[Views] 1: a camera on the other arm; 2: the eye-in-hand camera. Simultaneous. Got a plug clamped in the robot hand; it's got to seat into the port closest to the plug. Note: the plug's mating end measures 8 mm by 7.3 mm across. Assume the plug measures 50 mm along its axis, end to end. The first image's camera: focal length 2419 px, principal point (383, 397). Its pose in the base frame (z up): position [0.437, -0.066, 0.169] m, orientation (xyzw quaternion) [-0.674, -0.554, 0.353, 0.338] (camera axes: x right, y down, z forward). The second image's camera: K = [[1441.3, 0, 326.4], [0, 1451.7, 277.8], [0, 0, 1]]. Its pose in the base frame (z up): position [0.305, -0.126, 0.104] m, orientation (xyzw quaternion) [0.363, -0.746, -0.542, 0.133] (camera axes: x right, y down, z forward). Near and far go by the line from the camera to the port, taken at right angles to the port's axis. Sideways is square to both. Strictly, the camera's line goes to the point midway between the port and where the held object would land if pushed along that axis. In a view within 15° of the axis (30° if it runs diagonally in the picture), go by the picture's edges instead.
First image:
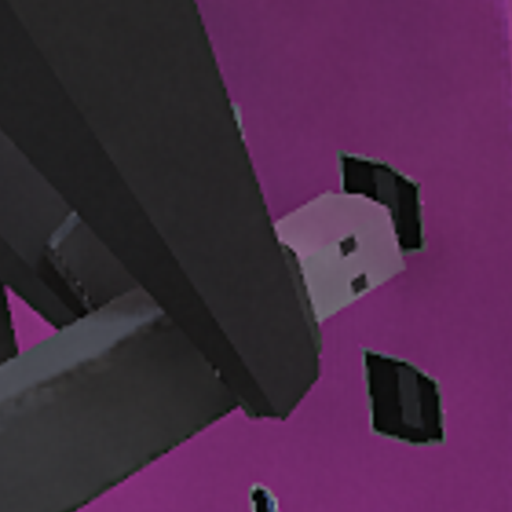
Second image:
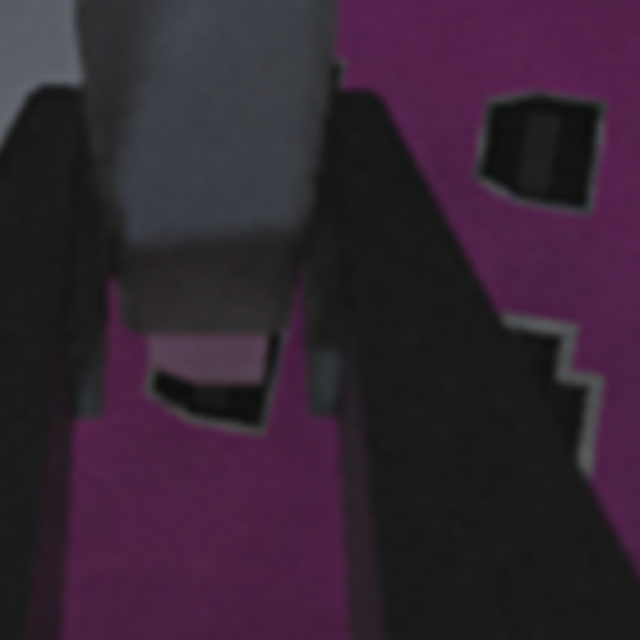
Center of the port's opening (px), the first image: (382, 207)
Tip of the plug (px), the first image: (369, 235)
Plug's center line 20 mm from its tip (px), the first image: (204, 336)
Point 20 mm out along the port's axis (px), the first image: (238, 311)
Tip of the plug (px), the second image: (206, 325)
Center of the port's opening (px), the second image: (217, 358)
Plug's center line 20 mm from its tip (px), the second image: (207, 198)
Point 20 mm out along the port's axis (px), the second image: (181, 236)
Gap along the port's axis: 3.0 mm
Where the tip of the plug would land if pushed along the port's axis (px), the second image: (211, 341)
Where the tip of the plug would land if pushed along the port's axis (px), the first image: (389, 220)
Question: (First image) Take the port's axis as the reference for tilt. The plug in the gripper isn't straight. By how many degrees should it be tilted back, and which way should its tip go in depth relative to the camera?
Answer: 5°, tip away from the camera
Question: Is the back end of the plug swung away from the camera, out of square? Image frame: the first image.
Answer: Yes
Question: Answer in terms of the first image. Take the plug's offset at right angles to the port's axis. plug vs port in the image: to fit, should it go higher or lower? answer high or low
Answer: high
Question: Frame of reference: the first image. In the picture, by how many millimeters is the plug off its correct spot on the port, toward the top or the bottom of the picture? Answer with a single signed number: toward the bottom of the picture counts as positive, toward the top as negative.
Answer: +1.3 mm
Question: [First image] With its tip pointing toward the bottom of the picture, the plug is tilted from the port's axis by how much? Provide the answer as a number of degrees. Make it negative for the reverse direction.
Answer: 4
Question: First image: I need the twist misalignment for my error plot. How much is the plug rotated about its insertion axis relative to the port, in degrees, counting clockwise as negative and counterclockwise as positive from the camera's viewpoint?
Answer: 13°
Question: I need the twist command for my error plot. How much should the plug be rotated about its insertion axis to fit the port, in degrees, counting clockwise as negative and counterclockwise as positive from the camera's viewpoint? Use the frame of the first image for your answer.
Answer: -13°
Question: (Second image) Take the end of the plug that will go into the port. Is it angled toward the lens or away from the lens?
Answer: Away from the lens
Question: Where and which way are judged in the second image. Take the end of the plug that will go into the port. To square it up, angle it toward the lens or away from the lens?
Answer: Toward the lens
